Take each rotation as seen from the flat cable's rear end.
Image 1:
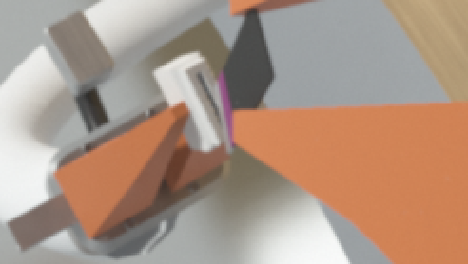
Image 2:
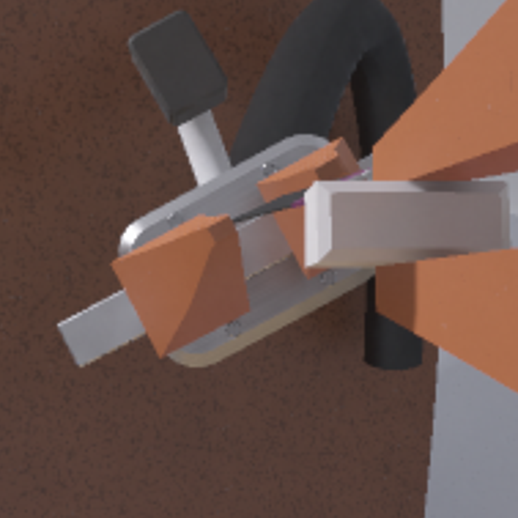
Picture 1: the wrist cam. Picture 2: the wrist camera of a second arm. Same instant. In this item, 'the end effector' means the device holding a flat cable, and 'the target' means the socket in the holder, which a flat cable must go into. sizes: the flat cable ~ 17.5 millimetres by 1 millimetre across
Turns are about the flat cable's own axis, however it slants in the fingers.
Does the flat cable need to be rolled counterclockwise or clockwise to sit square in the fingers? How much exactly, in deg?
clockwise, 6°
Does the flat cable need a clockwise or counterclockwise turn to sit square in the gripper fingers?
clockwise
